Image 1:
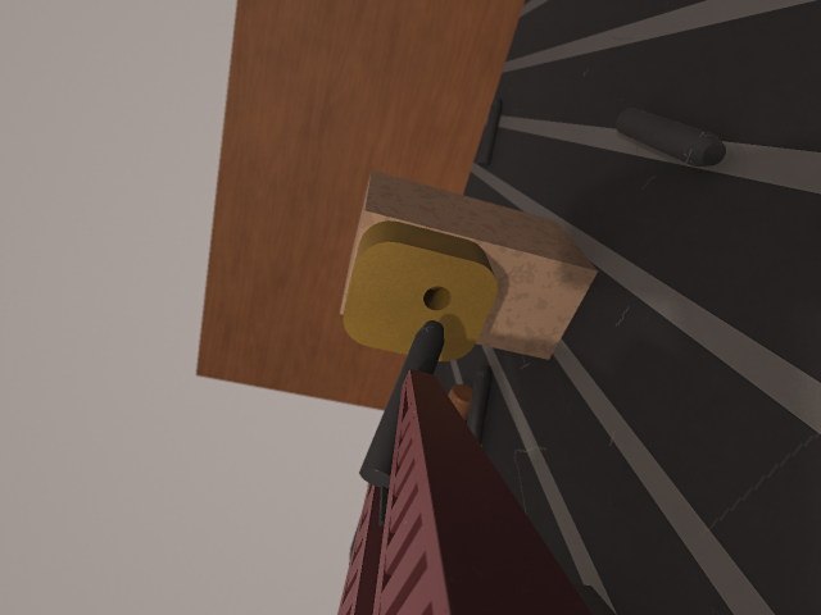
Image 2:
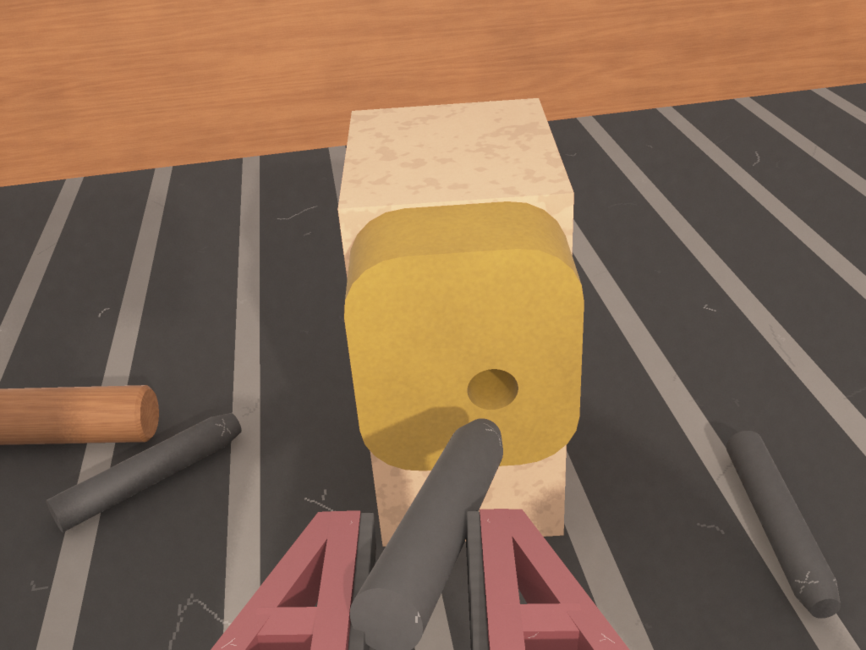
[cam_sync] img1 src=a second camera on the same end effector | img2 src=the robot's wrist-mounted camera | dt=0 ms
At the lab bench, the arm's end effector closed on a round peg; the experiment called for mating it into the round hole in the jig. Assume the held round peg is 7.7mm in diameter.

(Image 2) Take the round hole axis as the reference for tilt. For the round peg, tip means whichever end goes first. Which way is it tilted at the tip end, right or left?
right
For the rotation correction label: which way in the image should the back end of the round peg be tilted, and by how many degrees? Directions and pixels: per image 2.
Right, 15°
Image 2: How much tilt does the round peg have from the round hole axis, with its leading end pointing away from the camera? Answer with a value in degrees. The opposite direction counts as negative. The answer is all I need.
+17
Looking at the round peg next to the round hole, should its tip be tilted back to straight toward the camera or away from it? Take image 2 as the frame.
Its tip should be tilted back toward the camera.
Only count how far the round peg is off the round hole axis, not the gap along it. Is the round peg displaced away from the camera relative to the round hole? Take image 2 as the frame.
No
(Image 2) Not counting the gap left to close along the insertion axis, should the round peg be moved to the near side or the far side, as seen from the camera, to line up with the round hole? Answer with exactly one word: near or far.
far
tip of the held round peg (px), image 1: (434, 327)
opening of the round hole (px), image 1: (437, 298)
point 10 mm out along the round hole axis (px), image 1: (440, 317)
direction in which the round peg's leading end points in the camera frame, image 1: [0.30, -0.66, 0.69]
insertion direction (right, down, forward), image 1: [-0.03, -0.53, 0.85]
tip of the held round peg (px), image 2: (483, 434)
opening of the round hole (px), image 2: (492, 389)
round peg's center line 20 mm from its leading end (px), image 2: (447, 504)
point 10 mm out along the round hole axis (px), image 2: (498, 431)
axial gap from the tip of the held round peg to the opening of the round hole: 11.8 mm
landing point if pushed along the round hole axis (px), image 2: (478, 385)
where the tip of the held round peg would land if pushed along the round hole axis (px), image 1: (431, 304)
